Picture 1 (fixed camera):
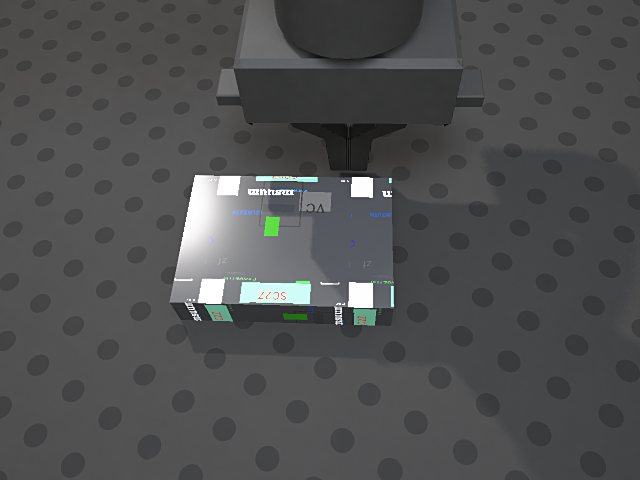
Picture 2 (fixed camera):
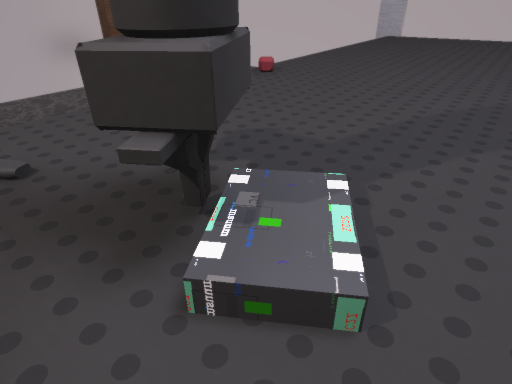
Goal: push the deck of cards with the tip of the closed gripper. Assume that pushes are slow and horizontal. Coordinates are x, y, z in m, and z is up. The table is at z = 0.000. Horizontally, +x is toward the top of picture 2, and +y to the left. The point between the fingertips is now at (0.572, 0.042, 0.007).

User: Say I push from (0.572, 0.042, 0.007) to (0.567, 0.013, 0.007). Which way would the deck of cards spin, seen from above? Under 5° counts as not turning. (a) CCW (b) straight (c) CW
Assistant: c
